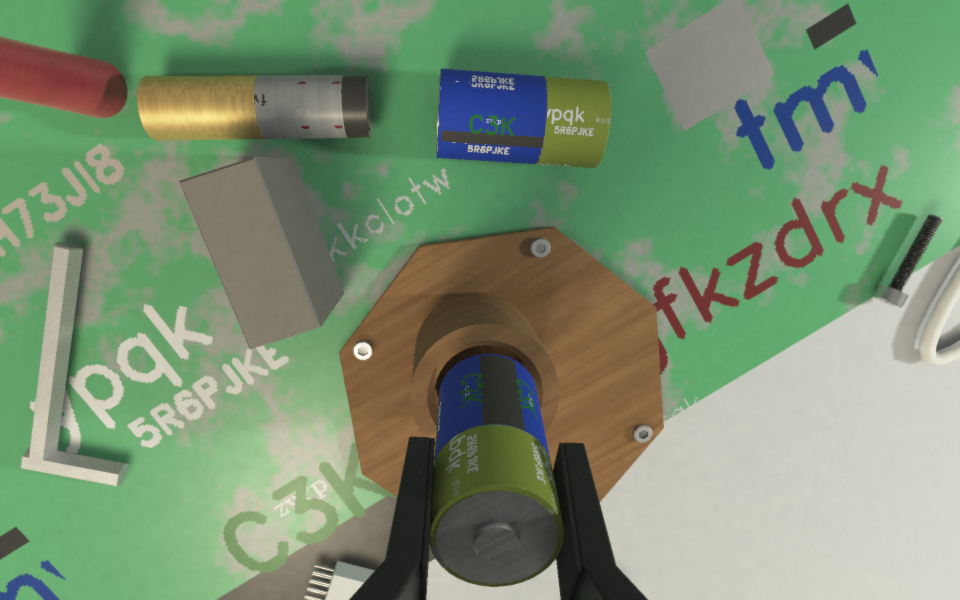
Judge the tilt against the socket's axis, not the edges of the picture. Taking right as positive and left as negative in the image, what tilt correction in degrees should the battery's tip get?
-5°
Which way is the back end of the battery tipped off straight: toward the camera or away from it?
The back end is tipped away from the camera.
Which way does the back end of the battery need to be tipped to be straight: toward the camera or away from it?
The back end needs to be tipped toward the camera.
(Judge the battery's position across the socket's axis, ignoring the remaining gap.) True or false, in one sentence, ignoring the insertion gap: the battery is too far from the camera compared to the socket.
False, it is not too far from the camera.
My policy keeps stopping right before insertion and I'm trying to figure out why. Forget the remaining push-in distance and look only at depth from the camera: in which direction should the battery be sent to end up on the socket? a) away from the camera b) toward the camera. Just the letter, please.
a
